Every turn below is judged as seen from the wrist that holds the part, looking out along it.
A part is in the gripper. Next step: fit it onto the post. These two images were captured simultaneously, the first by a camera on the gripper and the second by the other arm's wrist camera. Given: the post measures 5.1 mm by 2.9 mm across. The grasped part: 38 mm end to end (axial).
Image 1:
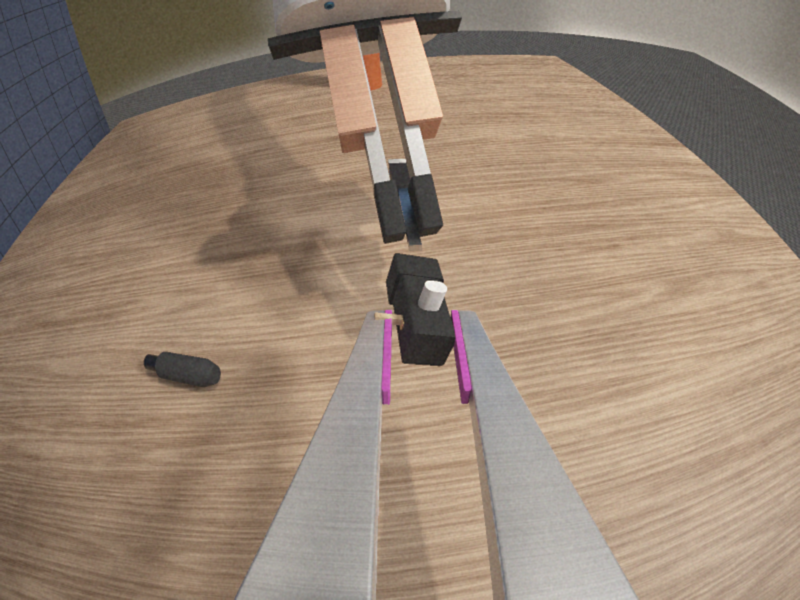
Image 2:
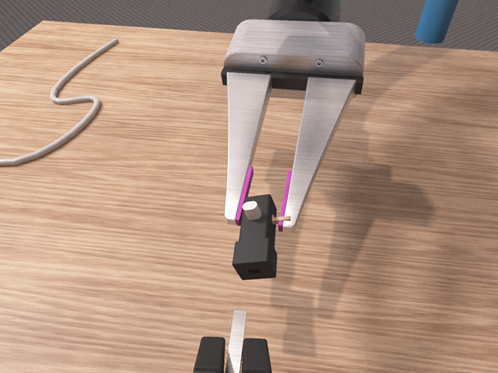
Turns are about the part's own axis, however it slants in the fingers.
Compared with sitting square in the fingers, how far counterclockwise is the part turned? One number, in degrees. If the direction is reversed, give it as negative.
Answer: -14.7
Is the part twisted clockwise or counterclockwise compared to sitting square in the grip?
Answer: Clockwise
